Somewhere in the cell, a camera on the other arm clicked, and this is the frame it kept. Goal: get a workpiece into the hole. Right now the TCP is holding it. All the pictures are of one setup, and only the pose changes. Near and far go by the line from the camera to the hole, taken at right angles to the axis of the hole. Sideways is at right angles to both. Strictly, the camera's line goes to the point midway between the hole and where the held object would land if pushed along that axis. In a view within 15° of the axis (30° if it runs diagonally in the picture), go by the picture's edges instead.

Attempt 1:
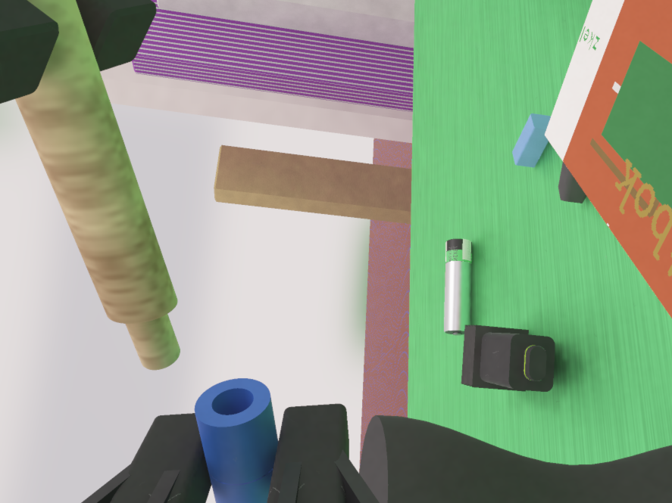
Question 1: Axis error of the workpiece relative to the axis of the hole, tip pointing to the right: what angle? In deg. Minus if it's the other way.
5

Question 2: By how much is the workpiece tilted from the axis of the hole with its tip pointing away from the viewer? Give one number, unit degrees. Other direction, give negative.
7

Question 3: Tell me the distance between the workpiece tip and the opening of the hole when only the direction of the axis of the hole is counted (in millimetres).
5.9 mm

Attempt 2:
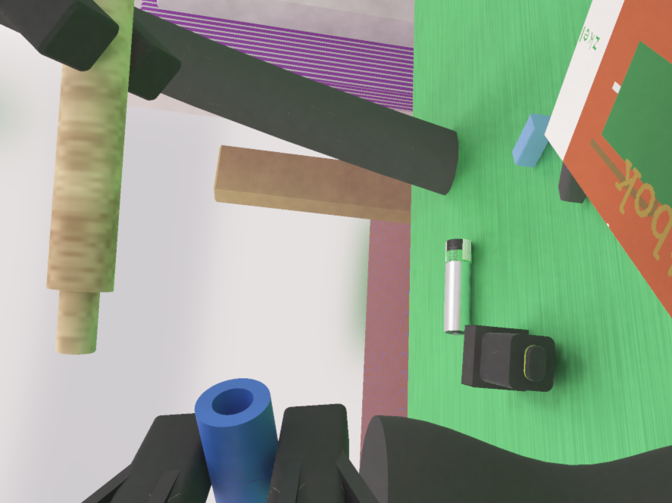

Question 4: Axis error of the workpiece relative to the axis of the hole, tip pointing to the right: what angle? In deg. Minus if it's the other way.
-17

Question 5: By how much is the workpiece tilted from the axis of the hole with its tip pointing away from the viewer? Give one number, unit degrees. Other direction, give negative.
-21

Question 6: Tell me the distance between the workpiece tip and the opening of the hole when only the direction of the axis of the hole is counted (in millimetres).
5.5 mm

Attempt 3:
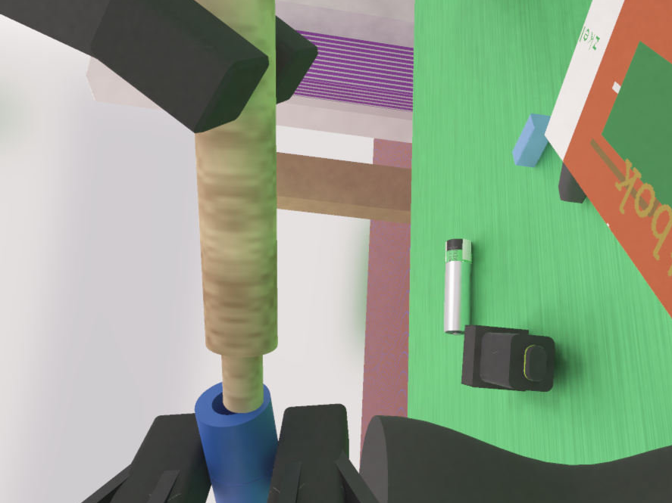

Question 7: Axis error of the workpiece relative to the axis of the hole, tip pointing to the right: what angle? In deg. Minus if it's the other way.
-8

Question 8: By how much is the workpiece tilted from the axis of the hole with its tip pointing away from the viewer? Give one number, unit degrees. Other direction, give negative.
-2

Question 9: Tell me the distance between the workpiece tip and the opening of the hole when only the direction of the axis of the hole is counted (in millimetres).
0.5 mm

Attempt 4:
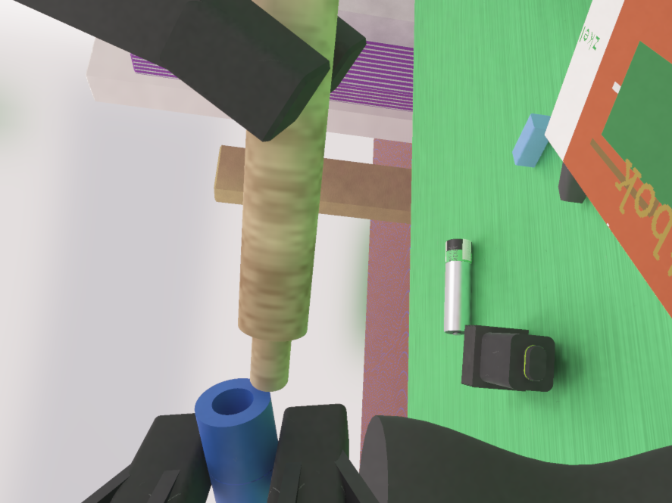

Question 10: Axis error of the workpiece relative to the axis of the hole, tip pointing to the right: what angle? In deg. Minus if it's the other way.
-11

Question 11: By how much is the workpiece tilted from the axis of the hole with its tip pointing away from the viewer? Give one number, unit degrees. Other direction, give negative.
3

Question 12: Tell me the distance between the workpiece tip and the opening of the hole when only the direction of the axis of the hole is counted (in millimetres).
0.6 mm

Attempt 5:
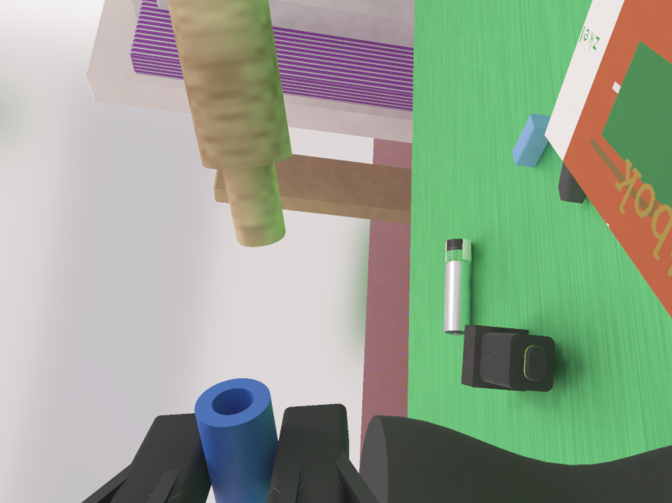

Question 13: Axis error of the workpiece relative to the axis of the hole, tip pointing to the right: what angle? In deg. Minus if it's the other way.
1

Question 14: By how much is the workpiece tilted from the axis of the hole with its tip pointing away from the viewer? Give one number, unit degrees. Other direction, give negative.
-1

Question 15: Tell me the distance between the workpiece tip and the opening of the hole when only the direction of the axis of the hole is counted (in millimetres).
26.6 mm
